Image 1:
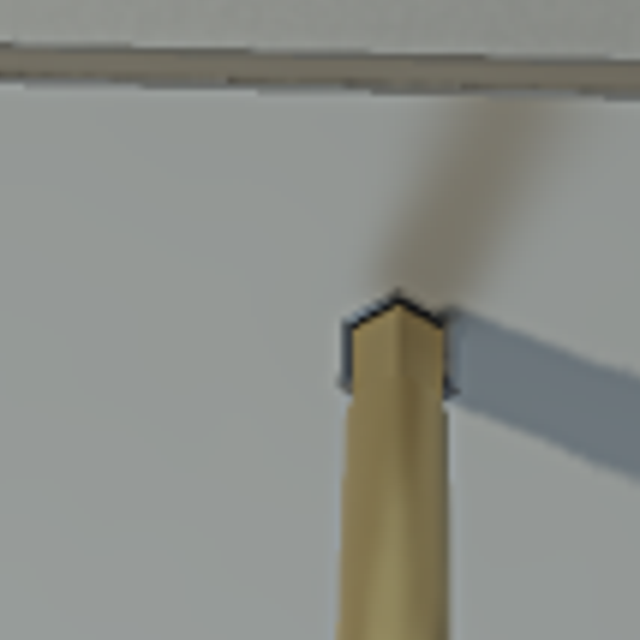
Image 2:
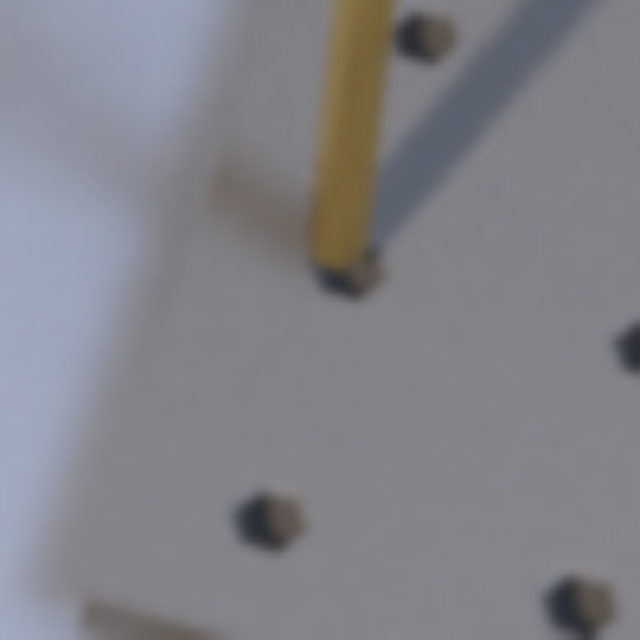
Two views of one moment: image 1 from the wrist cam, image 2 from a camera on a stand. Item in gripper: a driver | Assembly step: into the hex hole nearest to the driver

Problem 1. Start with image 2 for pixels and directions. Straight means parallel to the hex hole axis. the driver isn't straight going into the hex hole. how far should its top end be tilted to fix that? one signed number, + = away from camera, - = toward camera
-2°
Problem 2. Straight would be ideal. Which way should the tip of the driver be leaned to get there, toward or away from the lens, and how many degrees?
Away from the lens, 2°
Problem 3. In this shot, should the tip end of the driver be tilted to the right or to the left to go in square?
It should be tilted to the right.
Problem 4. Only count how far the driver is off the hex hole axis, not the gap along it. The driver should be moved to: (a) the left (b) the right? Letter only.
b
